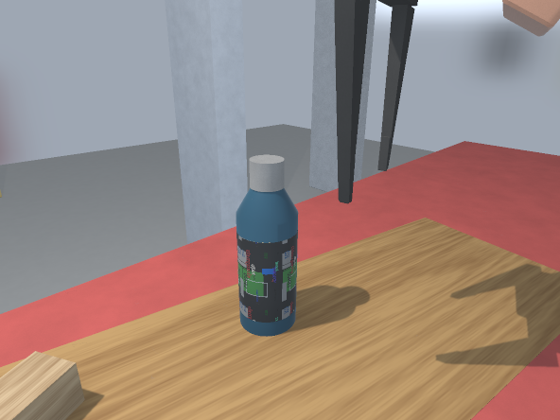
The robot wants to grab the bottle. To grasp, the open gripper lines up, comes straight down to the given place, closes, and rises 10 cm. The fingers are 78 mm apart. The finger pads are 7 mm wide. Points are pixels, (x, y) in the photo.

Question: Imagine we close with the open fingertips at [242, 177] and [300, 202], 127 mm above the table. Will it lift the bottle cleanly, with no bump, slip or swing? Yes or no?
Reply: Yes
